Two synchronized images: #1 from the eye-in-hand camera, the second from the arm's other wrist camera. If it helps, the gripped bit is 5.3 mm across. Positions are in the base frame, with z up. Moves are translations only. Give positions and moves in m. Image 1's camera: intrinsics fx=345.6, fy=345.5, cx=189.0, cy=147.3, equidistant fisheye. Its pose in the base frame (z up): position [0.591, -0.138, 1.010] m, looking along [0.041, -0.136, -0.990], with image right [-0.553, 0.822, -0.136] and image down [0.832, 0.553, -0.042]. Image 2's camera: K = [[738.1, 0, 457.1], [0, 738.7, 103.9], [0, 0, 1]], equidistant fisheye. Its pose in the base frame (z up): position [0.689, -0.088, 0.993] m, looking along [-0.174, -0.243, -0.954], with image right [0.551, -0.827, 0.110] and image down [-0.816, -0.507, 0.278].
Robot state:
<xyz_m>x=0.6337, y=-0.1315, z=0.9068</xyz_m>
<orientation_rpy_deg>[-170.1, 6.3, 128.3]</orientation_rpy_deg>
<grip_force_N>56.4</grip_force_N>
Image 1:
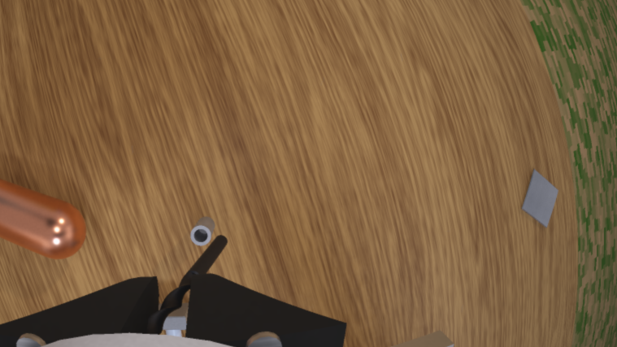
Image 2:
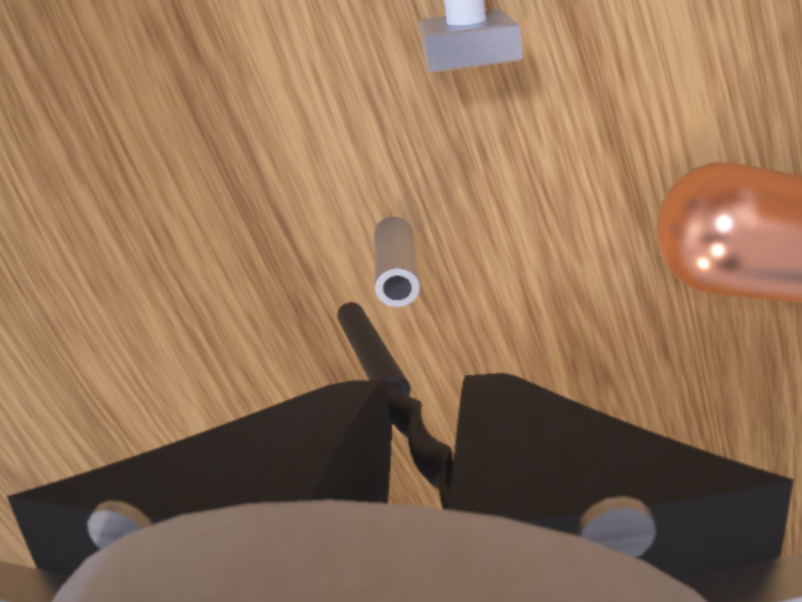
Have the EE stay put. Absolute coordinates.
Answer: x=0.6337, y=-0.1315, z=0.9068
